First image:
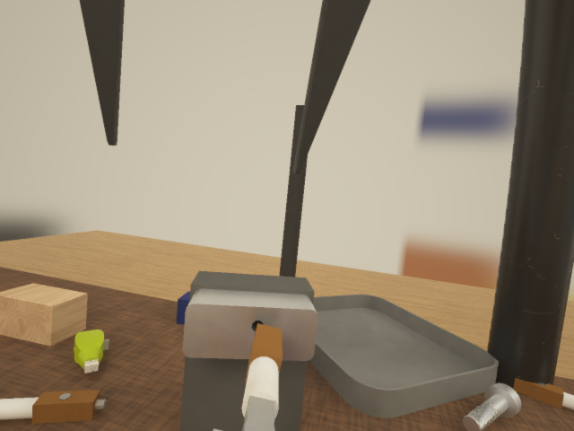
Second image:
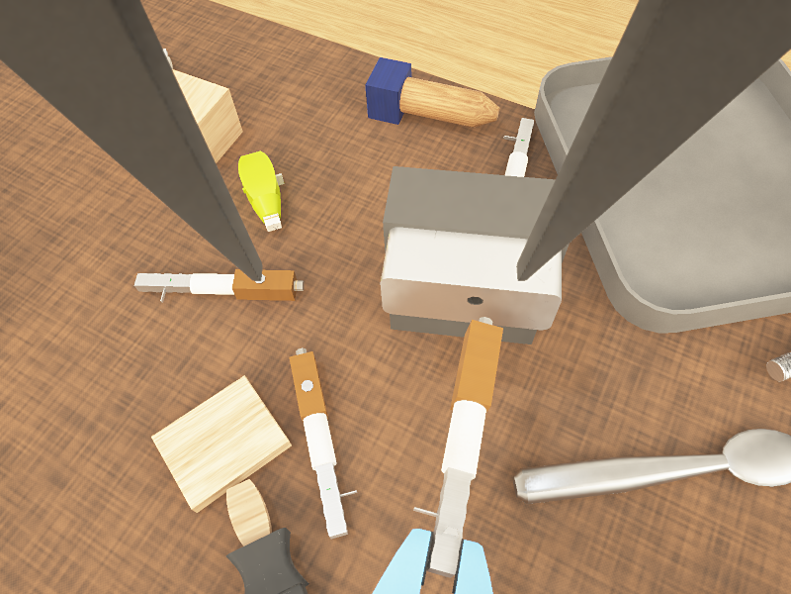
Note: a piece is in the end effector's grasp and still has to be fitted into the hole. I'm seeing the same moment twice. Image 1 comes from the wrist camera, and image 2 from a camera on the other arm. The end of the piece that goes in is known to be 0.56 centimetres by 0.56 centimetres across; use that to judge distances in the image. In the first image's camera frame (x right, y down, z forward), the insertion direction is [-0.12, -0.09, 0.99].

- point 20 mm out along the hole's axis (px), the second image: [471, 343]
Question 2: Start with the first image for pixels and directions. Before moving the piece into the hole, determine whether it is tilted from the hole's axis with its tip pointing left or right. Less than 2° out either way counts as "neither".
right
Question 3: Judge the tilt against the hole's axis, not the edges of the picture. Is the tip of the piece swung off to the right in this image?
Yes.
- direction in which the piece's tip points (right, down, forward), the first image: [-0.04, -0.01, 1.00]
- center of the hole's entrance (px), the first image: [257, 326]
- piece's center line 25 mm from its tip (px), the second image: [475, 374]
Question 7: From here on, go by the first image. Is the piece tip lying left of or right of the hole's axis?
right
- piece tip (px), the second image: [485, 320]
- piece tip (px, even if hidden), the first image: [267, 334]
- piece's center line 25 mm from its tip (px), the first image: [265, 355]
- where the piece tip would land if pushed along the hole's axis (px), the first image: [266, 327]
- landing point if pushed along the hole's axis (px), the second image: [486, 302]
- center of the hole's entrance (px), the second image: [475, 300]
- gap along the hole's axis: 8.7 mm
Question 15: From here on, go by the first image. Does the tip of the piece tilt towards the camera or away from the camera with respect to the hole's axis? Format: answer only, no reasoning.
away
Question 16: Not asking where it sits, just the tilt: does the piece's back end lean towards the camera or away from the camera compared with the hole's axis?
towards
